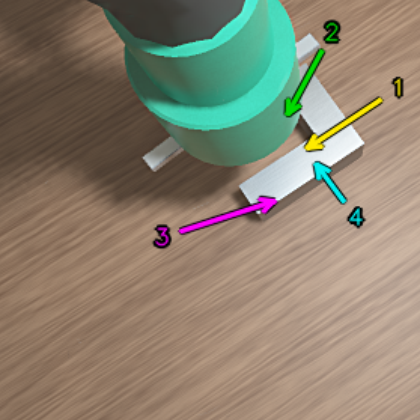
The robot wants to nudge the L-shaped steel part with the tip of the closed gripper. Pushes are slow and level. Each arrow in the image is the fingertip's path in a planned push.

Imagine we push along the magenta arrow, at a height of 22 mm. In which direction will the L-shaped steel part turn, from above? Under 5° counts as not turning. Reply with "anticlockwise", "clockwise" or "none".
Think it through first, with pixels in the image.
The push goes from (181, 231) to (273, 201).
In the image, it goes mostly right.
The center of mass is at (306, 147).
The push's line passes below the center of mass.
Pushing right, below the center of mass, turns it counterclockwise.
Answer: anticlockwise
